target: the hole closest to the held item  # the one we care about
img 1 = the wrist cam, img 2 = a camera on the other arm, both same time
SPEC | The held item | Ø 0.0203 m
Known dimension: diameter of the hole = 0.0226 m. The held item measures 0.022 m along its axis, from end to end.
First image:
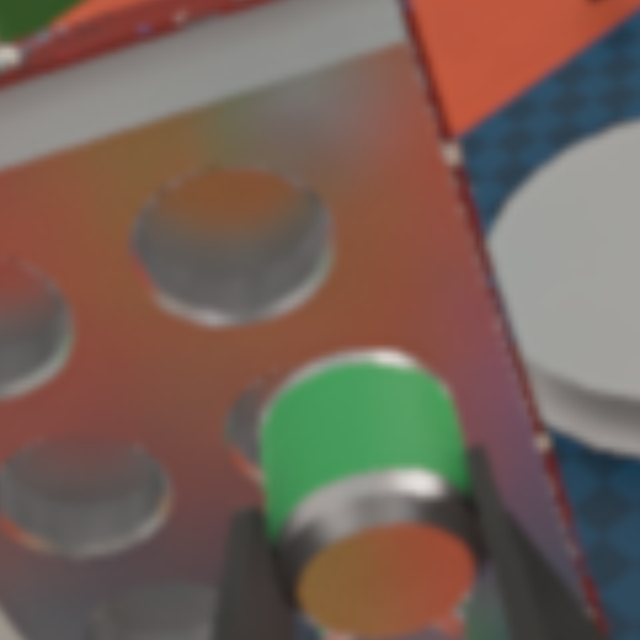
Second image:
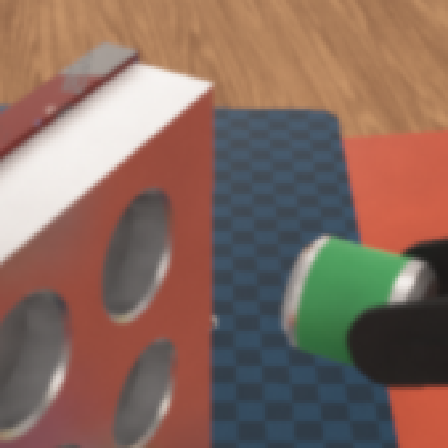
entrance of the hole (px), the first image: (233, 249)
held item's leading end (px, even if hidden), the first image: (354, 411)
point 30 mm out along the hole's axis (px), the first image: (249, 436)
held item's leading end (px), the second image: (300, 289)
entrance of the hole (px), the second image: (139, 256)
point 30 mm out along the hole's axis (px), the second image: (294, 307)
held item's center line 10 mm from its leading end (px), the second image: (353, 304)
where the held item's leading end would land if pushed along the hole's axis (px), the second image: (169, 246)
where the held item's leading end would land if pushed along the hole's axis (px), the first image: (326, 248)
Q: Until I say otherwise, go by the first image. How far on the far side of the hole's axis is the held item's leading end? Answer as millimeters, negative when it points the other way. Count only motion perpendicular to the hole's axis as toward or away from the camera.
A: +1.8
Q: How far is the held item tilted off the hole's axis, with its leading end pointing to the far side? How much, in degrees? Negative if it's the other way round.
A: +1
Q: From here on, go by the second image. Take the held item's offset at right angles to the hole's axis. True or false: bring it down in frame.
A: True
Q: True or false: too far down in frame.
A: False
